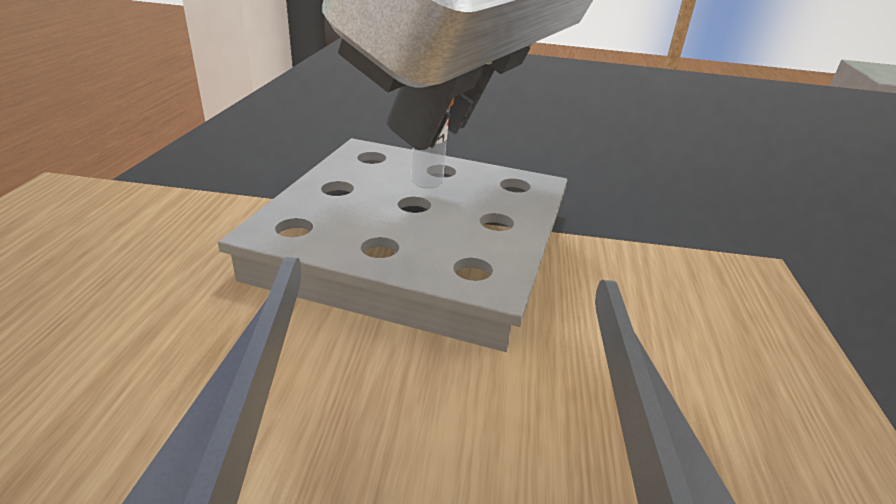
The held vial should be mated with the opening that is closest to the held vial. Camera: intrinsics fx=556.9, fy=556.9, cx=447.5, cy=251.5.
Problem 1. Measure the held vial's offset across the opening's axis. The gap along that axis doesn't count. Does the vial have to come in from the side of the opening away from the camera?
Yes
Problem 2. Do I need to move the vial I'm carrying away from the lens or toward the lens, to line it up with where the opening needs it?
I need to move it toward the lens.
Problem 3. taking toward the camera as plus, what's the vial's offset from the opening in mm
-5.1 mm
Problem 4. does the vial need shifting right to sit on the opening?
no
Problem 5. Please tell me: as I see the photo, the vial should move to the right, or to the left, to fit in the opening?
To the left
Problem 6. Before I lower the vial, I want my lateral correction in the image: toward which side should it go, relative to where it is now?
The left.
